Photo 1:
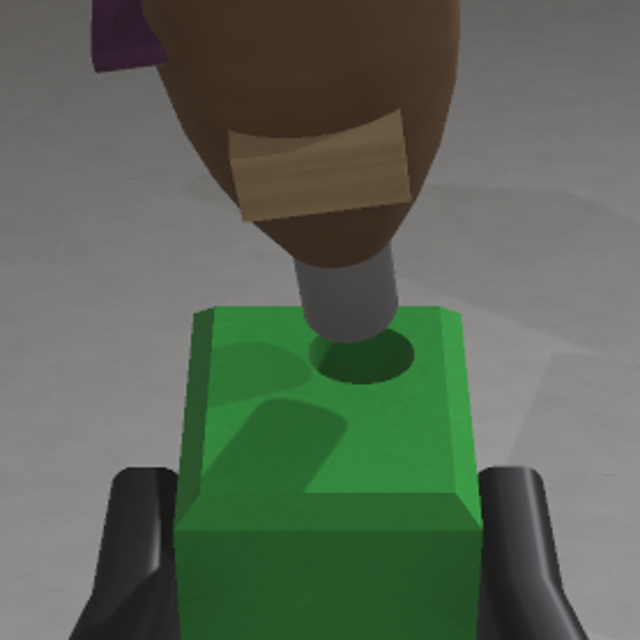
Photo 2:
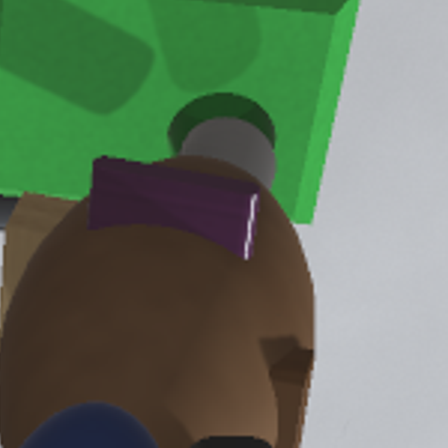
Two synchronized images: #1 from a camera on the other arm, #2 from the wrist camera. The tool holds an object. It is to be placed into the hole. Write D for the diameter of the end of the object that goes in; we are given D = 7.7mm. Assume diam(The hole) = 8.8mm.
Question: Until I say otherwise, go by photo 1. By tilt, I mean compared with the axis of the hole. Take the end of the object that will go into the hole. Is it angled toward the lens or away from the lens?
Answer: Away from the lens
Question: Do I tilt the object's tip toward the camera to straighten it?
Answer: Yes.
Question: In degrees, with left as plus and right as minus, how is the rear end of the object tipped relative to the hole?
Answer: +7°
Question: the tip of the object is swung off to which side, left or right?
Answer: right
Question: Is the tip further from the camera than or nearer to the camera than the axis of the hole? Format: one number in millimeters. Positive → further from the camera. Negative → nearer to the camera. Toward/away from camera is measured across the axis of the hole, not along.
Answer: 0
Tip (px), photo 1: (351, 309)
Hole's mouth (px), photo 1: (361, 353)
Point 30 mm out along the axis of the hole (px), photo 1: (364, 4)
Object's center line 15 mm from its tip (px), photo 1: (328, 168)
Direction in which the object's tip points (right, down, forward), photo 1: [0.10, 0.59, 0.80]
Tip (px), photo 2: (228, 160)
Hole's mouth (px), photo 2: (221, 139)
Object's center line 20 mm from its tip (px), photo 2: (183, 281)
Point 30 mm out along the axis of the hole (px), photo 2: (237, 378)
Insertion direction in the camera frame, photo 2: [-0.02, -0.72, 0.70]
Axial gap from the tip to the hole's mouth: 4 mm
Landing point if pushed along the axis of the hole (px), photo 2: (226, 131)
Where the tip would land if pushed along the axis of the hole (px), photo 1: (350, 351)
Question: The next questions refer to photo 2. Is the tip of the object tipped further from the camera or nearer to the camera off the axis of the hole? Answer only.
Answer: Further
